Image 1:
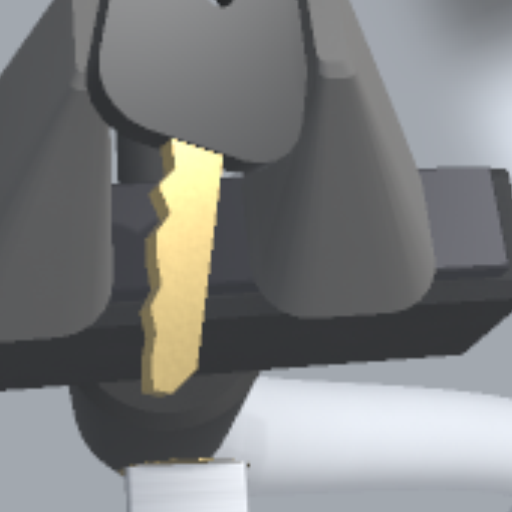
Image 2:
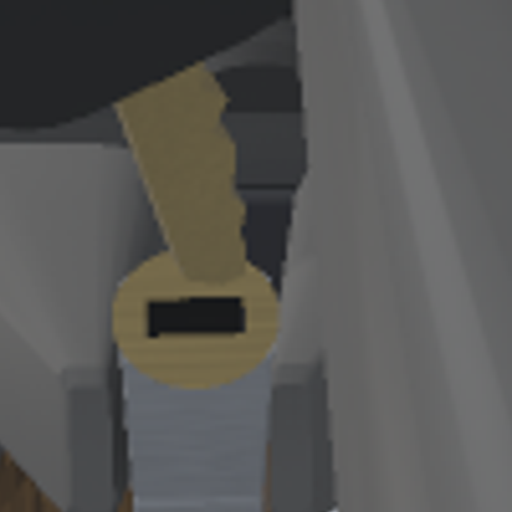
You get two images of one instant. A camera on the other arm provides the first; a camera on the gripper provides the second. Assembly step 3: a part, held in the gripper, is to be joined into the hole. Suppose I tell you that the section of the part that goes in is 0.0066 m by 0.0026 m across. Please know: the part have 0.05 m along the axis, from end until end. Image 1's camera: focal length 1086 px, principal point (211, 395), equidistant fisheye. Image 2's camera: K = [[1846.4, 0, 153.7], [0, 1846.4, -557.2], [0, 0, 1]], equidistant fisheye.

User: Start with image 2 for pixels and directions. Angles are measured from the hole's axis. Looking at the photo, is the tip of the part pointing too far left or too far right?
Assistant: It's pointing too far right.

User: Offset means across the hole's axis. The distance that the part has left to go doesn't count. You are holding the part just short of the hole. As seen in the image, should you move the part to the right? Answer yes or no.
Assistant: No

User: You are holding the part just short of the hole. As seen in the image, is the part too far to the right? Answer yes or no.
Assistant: Yes

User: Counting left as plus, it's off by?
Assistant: -2.3 mm

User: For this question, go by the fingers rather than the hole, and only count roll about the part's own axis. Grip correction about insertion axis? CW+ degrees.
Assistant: +23°

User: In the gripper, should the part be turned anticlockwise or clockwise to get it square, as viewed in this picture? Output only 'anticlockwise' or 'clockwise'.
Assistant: clockwise

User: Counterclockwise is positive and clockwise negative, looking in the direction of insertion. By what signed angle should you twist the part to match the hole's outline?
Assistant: -23°

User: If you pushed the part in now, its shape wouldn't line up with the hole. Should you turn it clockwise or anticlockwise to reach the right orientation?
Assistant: Turn it clockwise.
